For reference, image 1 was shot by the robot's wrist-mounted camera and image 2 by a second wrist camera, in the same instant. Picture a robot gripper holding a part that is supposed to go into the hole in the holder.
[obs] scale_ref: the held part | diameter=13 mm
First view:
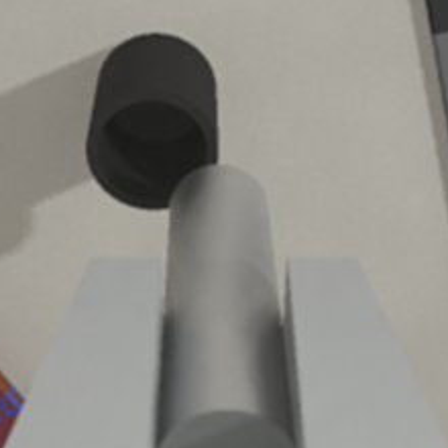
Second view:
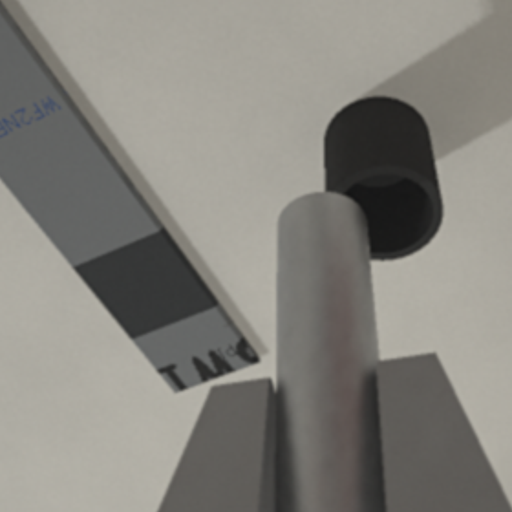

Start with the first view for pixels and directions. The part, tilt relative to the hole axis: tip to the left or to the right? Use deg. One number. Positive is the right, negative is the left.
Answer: +0.3

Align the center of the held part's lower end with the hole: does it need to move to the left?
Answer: Yes

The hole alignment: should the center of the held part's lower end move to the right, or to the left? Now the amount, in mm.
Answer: Left, 9.0 mm

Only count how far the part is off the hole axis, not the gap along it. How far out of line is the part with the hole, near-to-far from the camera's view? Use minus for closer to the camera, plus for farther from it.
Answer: +4.7 mm

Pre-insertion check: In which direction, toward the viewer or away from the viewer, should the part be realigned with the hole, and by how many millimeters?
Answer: Toward the viewer, 4.7 mm

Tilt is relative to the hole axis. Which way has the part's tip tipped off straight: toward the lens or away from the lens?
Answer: Away from the lens, by 4.0°.

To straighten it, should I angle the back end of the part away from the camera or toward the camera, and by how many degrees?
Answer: Away from the camera, 4.0 degrees
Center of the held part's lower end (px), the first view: [219, 210]
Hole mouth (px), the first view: [152, 152]
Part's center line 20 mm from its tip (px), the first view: [221, 283]
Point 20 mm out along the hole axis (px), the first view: [147, 227]
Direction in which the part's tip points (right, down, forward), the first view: [-0.01, -0.50, 0.87]
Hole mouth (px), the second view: [384, 214]
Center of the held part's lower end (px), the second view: [321, 226]
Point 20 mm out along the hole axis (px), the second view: [393, 301]
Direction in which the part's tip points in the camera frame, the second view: [-0.01, -0.65, 0.76]
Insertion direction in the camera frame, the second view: [0.00, -0.59, 0.81]
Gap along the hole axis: 7.2 mm
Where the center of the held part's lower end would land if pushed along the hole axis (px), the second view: [321, 198]
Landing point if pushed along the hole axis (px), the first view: [218, 184]
